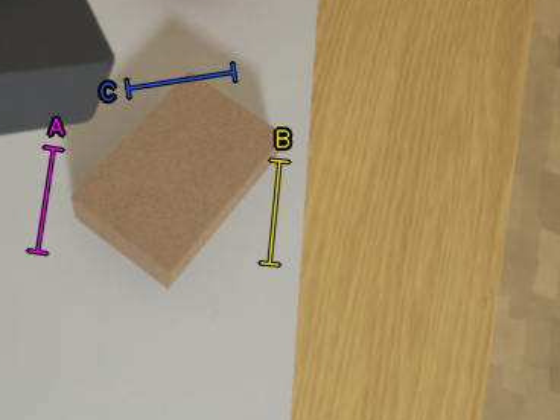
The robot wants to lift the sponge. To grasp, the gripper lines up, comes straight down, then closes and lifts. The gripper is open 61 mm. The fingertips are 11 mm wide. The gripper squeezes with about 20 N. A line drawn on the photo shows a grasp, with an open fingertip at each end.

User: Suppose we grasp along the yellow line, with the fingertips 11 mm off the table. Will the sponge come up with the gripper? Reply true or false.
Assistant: false
